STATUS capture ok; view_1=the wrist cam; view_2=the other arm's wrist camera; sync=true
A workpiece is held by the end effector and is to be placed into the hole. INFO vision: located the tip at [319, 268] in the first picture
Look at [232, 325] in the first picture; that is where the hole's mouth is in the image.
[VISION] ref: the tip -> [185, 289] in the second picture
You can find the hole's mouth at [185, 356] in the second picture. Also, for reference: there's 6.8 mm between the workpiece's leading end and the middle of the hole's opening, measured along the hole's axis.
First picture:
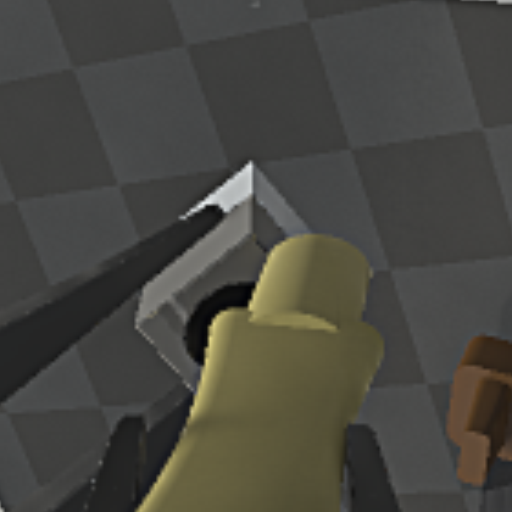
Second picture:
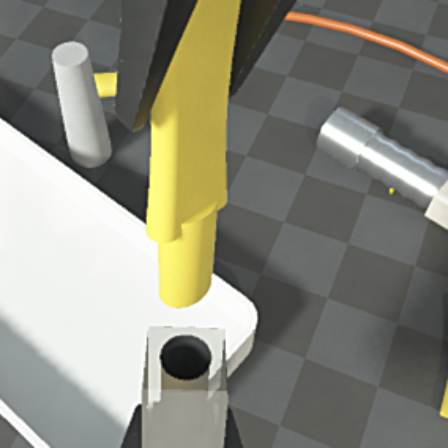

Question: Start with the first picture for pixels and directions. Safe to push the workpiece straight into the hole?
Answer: No. Swing the workpiece's tail end 10 degrees to the right and 7 degrees nearer to the camera, pivoting on its tip. Roll it 42 degrees anticlockwise, as seen from its tail end. Shift the workpiece 12.5 mm to the left and 10.2 mm further from the camera. Then slide it straight in.
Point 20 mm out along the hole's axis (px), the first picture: [229, 375]
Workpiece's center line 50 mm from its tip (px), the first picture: [260, 457]
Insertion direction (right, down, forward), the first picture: [0.00, -0.20, 0.98]
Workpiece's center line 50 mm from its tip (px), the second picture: [190, 95]
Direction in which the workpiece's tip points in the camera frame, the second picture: [-0.02, 0.70, 0.72]
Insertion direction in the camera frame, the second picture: [-0.03, 0.83, 0.56]
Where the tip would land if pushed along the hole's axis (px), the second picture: [184, 312]
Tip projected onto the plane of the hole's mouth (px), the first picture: [316, 254]
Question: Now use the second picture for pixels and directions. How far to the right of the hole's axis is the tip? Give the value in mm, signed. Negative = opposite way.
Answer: -0.6
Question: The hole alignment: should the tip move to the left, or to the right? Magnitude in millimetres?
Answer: Right, 0.6 mm
